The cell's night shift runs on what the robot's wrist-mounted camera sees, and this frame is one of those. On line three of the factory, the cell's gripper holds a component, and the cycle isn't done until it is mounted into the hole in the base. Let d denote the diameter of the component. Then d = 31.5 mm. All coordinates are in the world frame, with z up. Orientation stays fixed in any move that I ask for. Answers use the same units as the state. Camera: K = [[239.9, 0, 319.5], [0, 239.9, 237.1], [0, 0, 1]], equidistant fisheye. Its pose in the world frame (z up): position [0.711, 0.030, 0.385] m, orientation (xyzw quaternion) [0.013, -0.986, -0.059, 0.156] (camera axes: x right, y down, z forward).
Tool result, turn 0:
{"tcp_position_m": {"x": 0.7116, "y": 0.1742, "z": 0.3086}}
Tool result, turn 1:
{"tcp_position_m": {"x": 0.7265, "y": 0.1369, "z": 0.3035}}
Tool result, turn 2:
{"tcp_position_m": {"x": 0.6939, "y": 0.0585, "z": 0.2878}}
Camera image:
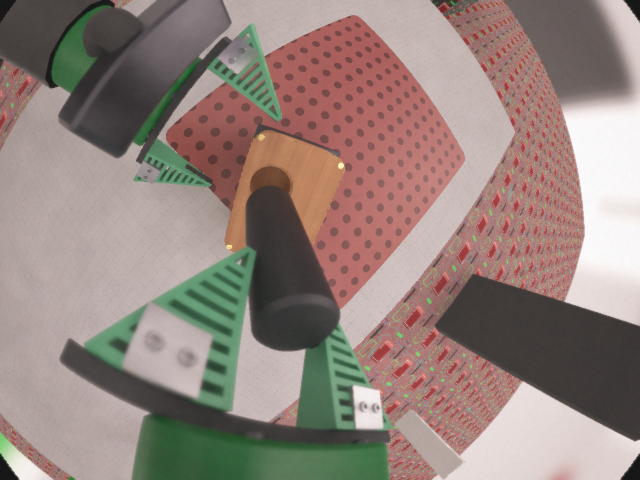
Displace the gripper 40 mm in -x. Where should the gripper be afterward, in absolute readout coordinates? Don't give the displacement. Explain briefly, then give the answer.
Now at {"x": 0.6939, "y": 0.0585, "z": 0.2878}
Move by {"x": -0.0400, "y": 0.0000, "z": 0.0000}
x: 0.6939 - 0.0400 = 0.6539
y: 0.0585 + 0.0000 = 0.0585
z: 0.2878 + 0.0000 = 0.2878
Answer: {"x": 0.6539, "y": 0.0585, "z": 0.2878}
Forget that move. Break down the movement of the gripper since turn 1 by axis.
{"x": -0.0326, "y": -0.0784, "z": -0.0157}
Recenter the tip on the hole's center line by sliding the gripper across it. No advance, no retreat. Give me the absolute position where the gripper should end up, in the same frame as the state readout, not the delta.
{"x": 0.6941, "y": 0.0537, "z": 0.2896}
